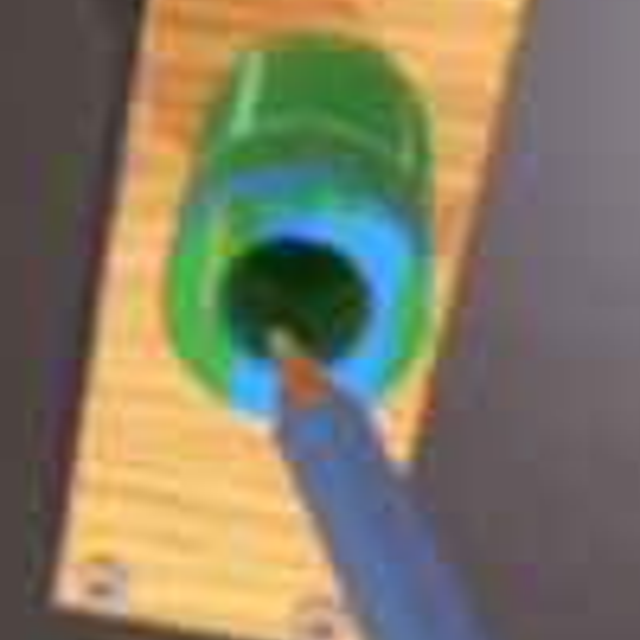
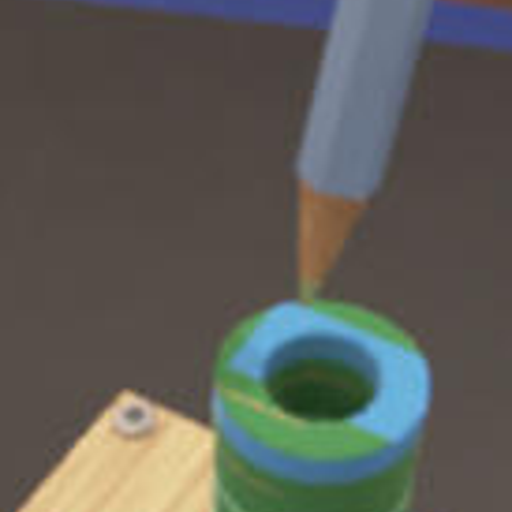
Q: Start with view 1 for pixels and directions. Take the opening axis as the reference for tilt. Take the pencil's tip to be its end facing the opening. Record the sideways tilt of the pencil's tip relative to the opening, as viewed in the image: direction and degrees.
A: Left, 17.1°

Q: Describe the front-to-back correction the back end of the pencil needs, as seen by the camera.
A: Leaning toward the camera

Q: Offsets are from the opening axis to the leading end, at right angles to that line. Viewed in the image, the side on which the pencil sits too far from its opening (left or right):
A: Left

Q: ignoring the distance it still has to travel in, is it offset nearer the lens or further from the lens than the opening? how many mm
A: nearer the lens, 2.5 mm

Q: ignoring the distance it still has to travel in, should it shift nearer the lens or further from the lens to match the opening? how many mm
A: further from the lens, 2.5 mm

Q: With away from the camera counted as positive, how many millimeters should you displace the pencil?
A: 2.5 mm
